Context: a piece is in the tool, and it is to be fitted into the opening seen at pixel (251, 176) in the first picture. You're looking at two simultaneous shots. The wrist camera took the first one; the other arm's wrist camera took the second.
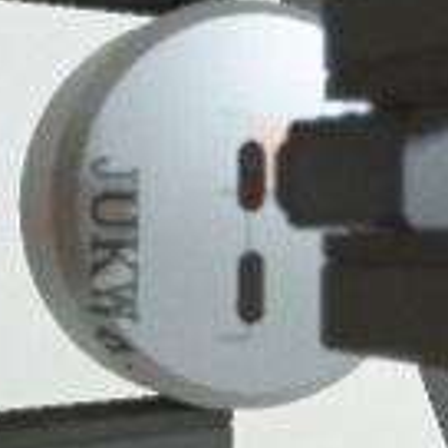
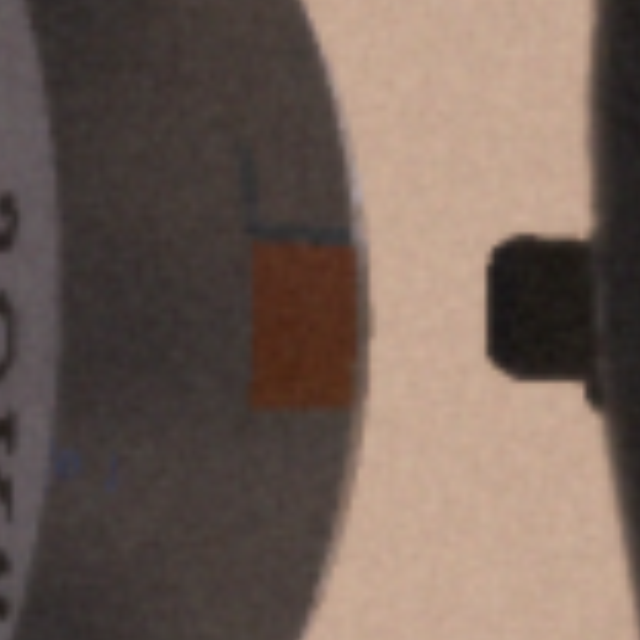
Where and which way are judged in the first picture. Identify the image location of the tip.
(283, 176)
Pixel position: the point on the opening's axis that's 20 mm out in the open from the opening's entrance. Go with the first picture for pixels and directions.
(329, 169)
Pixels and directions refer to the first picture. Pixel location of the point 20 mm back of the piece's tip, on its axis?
(377, 170)
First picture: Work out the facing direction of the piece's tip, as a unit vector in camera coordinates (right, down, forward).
[-0.57, 0.03, 0.82]
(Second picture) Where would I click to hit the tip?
(500, 306)
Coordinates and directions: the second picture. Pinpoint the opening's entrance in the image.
(137, 279)
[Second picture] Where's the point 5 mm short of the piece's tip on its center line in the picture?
(577, 310)
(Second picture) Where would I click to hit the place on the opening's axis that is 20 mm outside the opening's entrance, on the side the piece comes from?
(462, 296)
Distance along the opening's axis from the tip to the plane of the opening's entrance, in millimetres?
18.8 mm
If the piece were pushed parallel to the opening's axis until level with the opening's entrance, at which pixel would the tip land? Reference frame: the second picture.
(185, 290)
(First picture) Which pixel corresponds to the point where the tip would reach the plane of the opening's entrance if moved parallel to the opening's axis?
(213, 182)
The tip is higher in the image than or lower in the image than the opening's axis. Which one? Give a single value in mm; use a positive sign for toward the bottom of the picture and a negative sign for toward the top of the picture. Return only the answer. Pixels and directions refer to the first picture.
0.3
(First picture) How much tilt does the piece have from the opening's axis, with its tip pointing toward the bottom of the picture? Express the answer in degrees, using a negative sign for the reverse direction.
0
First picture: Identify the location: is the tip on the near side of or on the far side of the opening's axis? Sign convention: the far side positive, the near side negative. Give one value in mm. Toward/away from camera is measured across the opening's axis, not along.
-4.8
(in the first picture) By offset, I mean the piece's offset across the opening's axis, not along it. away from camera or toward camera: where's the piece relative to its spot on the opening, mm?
toward camera, 4.8 mm
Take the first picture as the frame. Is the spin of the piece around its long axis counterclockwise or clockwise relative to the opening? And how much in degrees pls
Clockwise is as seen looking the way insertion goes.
0°
